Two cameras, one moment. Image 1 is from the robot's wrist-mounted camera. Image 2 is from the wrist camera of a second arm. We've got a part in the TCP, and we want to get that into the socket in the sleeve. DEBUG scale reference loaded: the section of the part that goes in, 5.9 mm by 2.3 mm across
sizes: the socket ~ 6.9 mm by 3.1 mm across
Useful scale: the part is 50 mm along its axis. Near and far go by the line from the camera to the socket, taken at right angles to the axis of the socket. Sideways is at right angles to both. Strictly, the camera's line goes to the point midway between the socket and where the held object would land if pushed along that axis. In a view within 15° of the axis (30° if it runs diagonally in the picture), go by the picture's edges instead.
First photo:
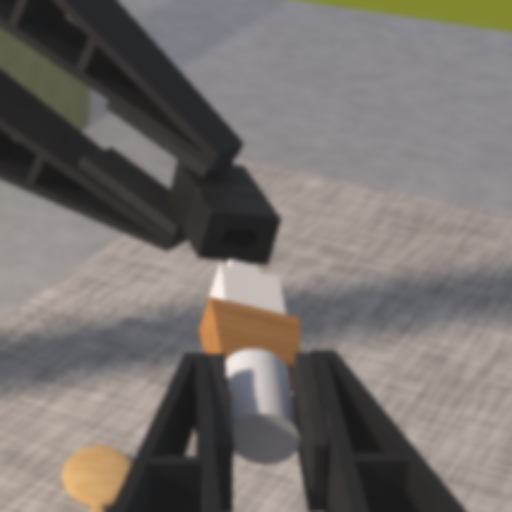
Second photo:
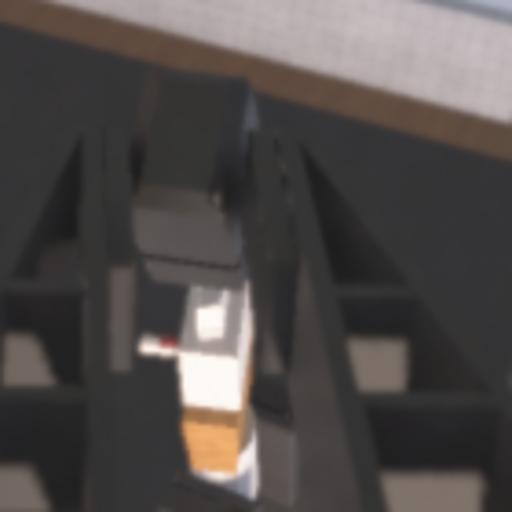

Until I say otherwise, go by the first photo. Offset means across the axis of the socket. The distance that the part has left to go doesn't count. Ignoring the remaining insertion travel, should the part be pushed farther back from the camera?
Yes.
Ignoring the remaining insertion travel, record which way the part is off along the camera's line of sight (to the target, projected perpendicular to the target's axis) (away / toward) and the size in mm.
Toward, 1.7 mm
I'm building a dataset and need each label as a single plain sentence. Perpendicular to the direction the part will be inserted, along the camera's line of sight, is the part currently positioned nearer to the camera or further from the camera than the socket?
It is positioned nearer to the camera.
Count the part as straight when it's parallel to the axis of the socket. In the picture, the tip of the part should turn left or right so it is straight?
left
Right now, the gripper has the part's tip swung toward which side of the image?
Right
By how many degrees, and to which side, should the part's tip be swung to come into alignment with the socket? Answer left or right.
9 degrees, left
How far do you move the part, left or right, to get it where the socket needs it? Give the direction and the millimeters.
2.2 mm right
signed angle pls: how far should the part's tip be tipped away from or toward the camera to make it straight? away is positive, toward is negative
-8°
